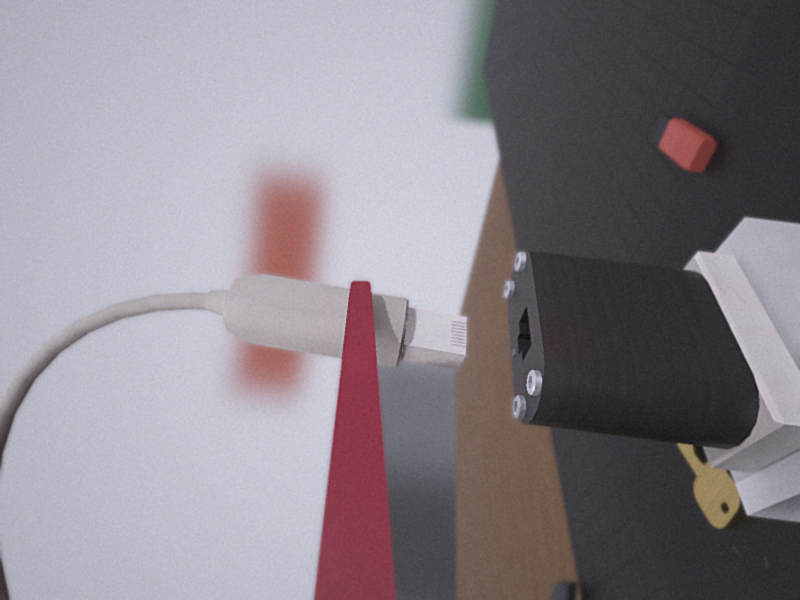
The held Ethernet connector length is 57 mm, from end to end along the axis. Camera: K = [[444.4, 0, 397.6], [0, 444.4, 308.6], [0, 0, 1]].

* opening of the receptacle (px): (524, 333)
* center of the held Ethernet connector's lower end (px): (464, 343)
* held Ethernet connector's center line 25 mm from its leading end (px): (363, 326)
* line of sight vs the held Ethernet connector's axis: 80°
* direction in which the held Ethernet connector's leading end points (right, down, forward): [0.99, 0.17, 0.01]
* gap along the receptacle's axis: 13.6 mm
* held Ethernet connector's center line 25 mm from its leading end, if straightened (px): (362, 330)
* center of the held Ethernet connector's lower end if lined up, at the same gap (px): (468, 325)
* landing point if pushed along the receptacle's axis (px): (519, 350)

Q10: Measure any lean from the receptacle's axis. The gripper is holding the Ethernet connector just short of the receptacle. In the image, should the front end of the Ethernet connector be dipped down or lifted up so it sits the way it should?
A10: up

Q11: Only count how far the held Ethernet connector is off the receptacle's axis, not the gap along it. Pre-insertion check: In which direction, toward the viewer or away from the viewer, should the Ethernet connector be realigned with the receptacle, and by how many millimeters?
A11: Toward the viewer, 2.7 mm

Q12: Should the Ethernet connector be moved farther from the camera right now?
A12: No

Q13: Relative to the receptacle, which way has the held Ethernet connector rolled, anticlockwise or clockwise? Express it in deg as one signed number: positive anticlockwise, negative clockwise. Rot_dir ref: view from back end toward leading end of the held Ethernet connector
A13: 1
